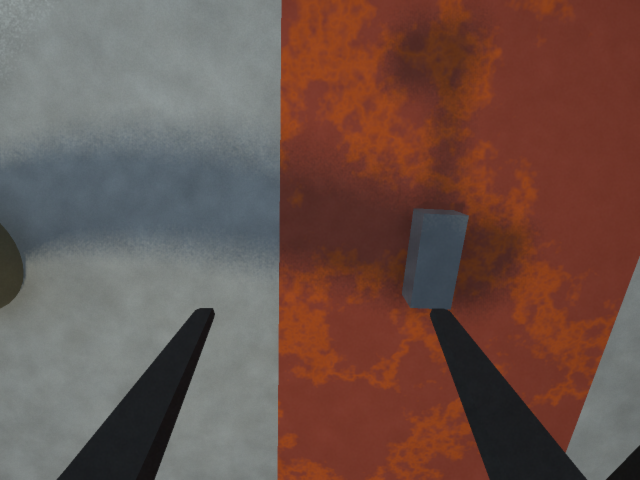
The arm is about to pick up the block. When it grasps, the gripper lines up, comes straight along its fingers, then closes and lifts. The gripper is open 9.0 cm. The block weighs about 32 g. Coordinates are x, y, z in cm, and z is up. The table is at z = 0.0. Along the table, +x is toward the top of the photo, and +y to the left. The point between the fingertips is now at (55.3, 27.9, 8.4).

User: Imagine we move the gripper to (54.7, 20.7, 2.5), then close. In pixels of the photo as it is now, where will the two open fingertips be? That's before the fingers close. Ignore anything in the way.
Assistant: (365, 271) and (509, 271)

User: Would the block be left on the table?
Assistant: Yes.

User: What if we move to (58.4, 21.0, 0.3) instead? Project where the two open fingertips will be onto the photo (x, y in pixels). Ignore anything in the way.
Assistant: (358, 207) and (493, 207)

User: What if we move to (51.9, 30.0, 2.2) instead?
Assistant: (223, 308) and (358, 309)

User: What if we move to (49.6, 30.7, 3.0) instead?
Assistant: (211, 346) and (347, 346)

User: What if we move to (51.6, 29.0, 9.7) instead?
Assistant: (183, 409) and (404, 411)

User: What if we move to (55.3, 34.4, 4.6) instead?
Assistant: (123, 274) and (285, 274)

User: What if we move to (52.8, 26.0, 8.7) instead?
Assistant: (260, 367) and (470, 368)

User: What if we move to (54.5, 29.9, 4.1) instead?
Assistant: (209, 284) and (365, 285)
